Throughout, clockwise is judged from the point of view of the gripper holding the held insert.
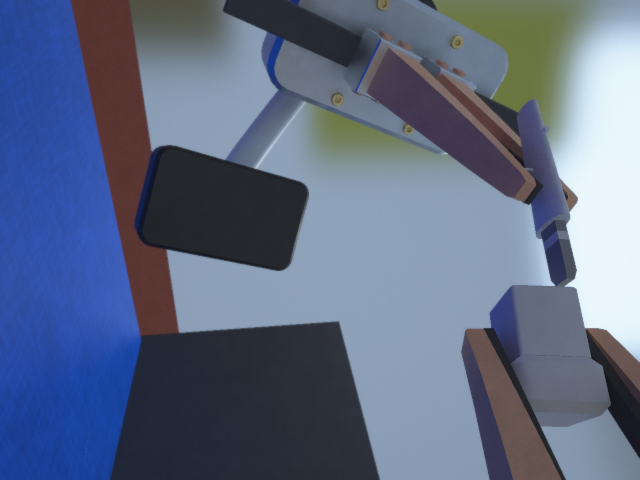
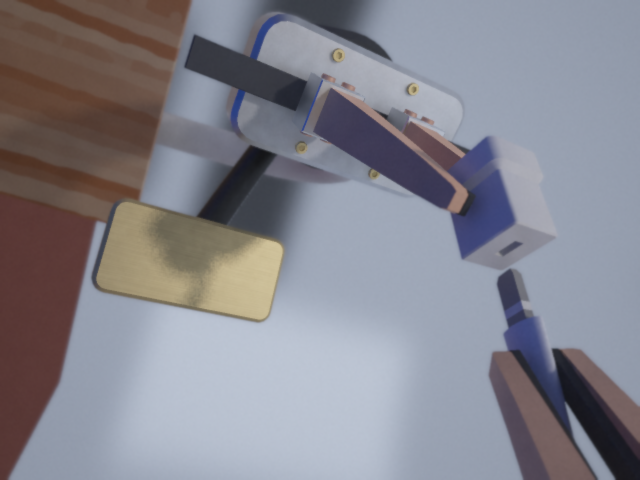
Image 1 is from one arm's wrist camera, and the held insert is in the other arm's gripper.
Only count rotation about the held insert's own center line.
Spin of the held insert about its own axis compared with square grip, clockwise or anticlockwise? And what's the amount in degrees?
21 deg clockwise
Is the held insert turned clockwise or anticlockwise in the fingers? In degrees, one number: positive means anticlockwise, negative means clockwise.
-21
